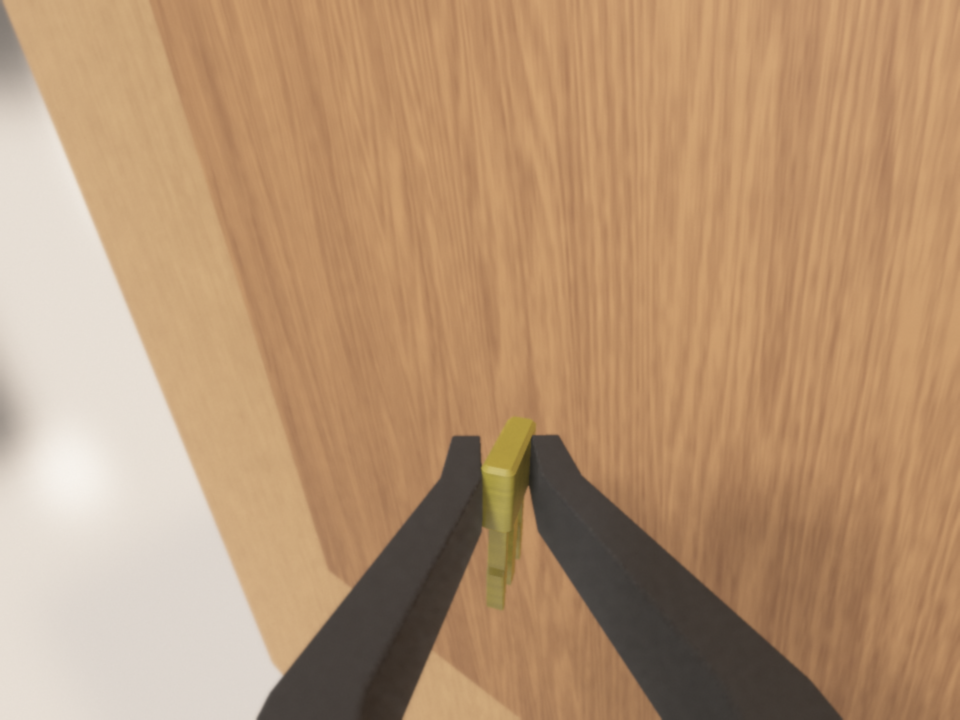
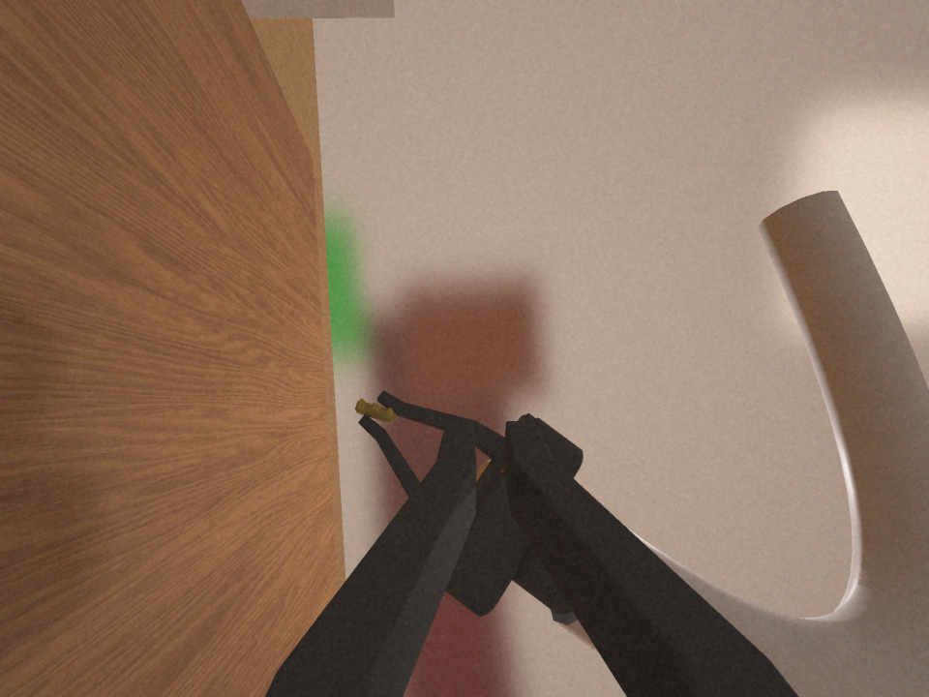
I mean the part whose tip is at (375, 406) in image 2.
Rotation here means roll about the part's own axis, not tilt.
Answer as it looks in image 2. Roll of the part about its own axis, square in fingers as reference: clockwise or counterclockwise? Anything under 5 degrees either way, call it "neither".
Counterclockwise
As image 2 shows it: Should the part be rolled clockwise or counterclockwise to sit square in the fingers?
Clockwise
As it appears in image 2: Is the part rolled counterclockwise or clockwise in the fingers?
Counterclockwise
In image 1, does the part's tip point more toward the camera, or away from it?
Away
